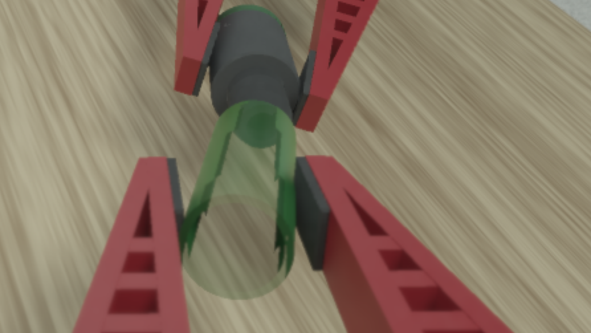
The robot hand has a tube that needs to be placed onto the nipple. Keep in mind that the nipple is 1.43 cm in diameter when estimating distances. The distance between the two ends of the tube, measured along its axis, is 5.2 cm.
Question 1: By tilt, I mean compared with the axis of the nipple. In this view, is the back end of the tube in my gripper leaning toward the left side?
Yes
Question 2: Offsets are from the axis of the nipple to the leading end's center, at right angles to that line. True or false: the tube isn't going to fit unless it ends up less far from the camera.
False
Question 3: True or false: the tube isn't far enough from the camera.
True
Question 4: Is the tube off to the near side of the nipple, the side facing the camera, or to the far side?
near
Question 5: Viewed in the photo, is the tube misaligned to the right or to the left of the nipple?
Left
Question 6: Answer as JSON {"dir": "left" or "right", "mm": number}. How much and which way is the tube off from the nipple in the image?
{"dir": "left", "mm": 2}
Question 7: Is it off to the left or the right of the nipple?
left
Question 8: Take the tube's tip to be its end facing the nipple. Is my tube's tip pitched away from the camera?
Yes.
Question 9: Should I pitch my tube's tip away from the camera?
No.
